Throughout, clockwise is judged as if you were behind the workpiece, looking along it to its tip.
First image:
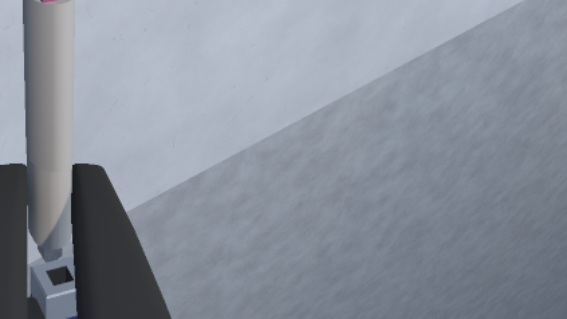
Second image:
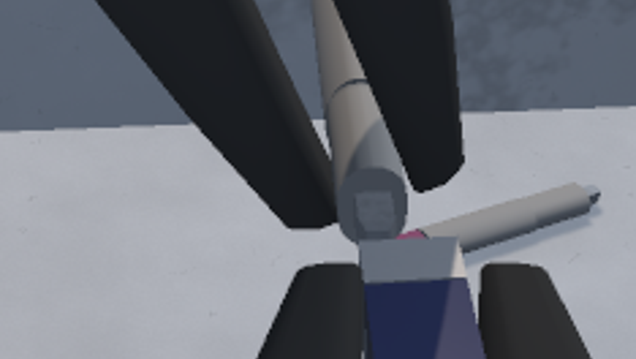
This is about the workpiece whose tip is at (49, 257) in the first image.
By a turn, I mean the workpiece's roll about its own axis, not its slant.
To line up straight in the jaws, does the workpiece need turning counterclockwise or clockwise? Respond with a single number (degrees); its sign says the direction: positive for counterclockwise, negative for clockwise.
-21
